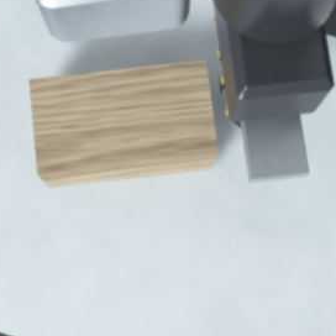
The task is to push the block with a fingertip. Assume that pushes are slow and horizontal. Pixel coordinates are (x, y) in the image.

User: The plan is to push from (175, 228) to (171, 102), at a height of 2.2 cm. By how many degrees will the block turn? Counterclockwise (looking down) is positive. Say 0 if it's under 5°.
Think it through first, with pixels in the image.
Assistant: In the image, it goes mostly up.
The center of mass is at (124, 126). Projected to the push's height, it's at (123, 121).
The push's line passes right of the center of mass.
Pushing up, right of the center of mass, turns it counterclockwise.
Answer: 41
